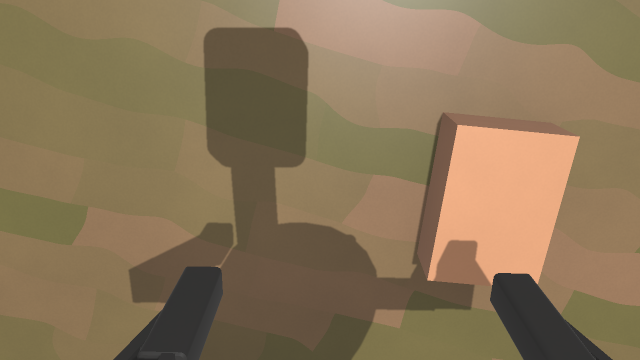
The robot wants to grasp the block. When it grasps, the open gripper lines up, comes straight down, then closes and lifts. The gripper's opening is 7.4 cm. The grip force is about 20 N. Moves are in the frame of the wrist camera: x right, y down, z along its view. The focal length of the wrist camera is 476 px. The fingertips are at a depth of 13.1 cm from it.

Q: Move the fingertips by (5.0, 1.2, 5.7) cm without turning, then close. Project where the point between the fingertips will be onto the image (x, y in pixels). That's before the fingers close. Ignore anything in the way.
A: (471, 282)

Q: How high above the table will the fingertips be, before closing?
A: 0.6 cm

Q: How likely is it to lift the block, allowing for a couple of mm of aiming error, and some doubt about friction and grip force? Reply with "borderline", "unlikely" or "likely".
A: unlikely

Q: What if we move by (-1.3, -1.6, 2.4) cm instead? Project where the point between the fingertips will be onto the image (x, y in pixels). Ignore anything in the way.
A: (310, 218)

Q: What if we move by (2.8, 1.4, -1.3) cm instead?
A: (472, 353)

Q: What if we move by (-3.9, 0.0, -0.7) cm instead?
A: (208, 290)

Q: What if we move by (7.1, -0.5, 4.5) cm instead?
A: (539, 244)

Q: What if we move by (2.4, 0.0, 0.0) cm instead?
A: (444, 284)

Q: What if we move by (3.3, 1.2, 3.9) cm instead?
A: (441, 294)

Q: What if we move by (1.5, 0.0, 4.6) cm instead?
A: (386, 257)
